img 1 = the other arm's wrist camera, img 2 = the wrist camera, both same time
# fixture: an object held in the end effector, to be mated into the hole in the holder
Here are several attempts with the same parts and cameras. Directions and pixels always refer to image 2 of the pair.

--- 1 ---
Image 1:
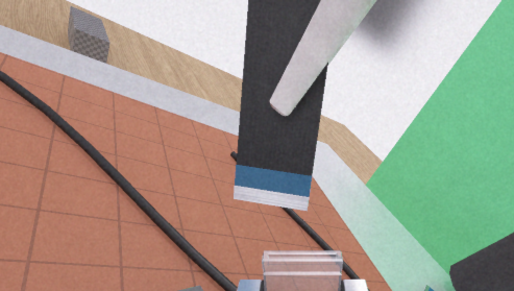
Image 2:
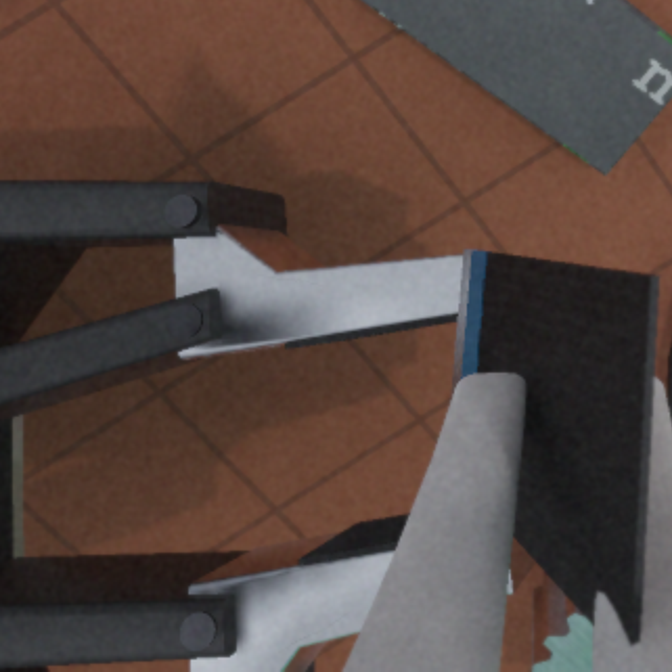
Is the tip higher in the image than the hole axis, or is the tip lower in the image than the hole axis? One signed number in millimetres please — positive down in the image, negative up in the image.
-9.3
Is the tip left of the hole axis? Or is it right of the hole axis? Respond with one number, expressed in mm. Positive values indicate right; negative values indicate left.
-2.8
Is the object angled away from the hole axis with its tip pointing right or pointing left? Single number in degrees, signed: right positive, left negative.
-20
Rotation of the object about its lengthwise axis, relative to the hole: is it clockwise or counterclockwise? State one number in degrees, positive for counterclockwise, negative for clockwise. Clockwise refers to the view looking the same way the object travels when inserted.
-11
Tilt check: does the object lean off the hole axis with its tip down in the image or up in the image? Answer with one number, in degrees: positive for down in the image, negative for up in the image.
-5
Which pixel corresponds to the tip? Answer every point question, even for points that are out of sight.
(459, 354)
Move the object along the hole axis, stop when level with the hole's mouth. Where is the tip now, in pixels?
(481, 346)

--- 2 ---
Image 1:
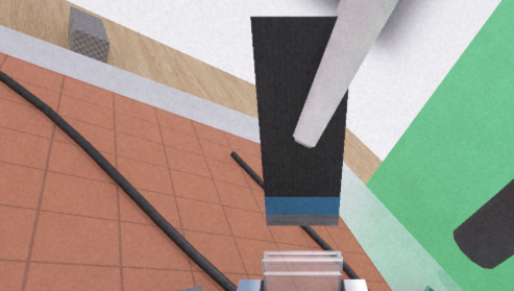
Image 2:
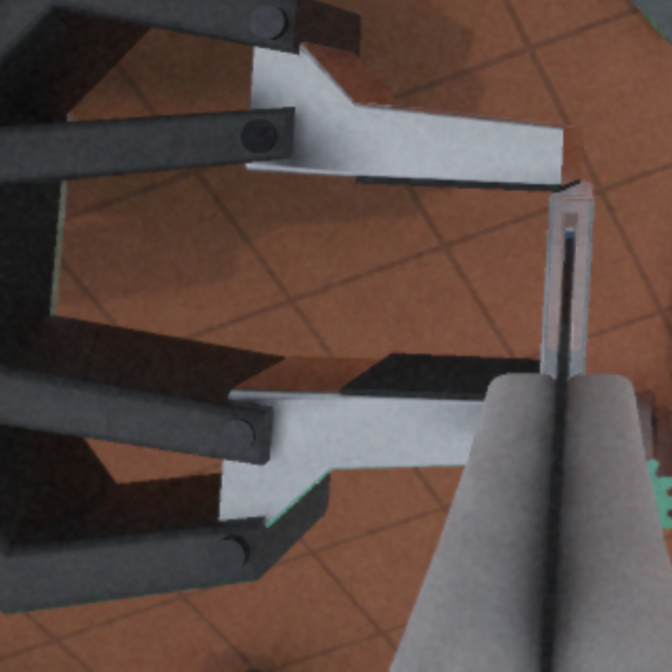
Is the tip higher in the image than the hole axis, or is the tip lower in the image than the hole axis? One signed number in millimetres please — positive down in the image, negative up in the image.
0.0
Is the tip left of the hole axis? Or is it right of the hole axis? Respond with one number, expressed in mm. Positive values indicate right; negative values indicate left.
0.0
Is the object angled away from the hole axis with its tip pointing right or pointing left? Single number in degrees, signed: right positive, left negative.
0
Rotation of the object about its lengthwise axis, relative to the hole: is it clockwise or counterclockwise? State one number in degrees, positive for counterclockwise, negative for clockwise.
0
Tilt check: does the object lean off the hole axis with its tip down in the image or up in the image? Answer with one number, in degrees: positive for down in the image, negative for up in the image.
0
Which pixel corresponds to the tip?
(565, 327)
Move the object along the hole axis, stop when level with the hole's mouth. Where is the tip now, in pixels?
(566, 307)

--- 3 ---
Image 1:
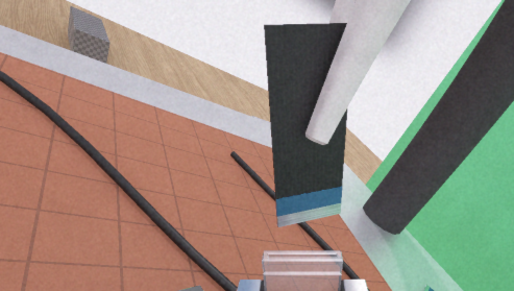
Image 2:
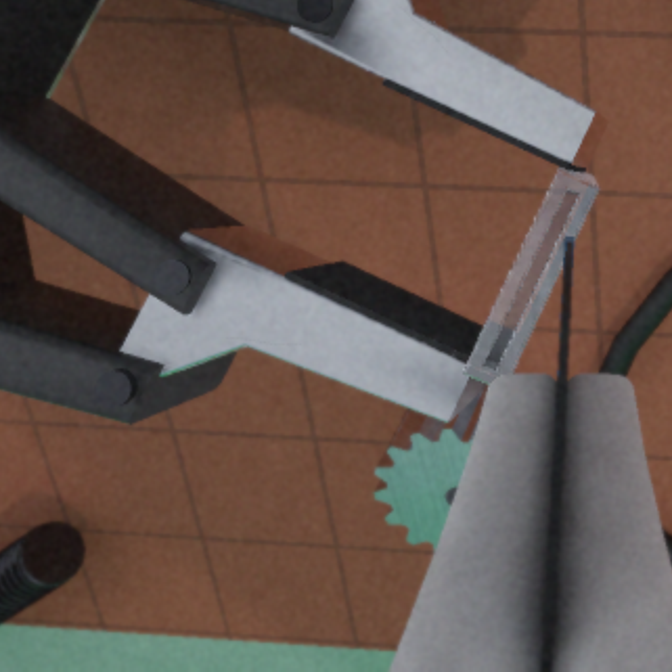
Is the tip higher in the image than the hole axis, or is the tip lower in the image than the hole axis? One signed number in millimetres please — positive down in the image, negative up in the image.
4.6
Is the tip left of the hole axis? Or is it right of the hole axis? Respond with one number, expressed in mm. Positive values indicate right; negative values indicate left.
4.0
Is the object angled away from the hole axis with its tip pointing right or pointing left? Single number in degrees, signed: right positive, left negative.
0
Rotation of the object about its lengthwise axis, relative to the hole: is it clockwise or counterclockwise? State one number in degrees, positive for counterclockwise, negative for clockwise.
22
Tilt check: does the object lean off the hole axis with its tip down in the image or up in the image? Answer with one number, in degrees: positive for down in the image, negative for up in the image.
1
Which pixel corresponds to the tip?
(564, 334)
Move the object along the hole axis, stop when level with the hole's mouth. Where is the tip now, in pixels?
(564, 316)
